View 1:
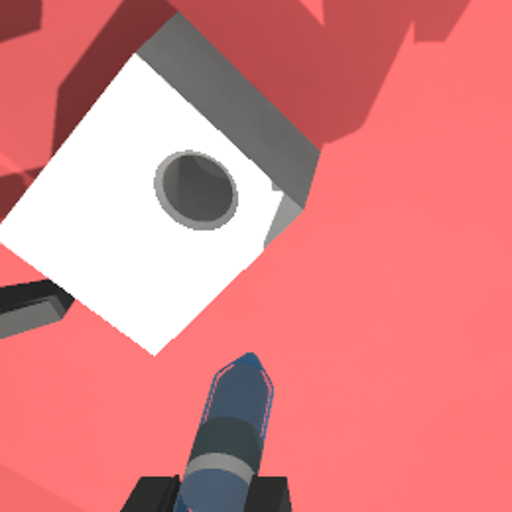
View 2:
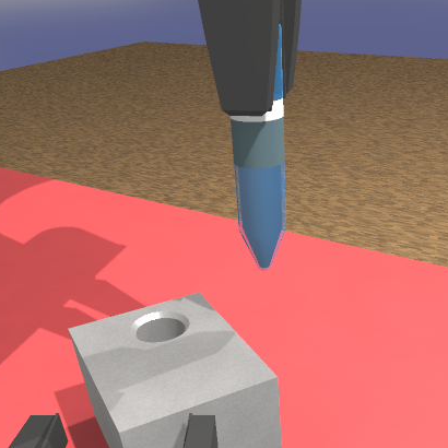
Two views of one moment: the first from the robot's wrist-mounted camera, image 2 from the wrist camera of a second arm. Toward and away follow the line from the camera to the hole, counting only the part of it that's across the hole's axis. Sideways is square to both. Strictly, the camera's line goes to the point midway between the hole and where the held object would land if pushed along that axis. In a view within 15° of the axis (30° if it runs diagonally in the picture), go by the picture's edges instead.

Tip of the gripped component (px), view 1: (250, 358)
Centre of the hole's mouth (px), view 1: (196, 192)
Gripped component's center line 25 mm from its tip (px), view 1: (234, 423)
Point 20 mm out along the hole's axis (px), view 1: (174, 230)
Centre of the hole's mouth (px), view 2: (159, 326)
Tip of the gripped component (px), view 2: (264, 268)
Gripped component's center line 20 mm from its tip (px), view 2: (261, 203)
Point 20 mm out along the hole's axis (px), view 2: (148, 269)
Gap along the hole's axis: 18.0 mm
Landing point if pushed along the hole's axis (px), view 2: (267, 319)
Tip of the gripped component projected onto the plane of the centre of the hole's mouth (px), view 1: (262, 318)
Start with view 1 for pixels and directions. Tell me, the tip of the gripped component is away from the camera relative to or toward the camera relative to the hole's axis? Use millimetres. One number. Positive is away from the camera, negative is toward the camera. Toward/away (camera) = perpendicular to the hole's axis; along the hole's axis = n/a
24.4
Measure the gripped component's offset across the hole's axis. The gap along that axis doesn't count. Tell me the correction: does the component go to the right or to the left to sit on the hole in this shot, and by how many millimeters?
To the left, 25.2 millimeters
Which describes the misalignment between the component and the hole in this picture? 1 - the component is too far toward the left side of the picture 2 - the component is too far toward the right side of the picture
2
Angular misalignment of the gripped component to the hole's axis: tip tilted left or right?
Left
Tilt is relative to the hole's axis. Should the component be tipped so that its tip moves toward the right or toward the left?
Its tip should move toward the right.
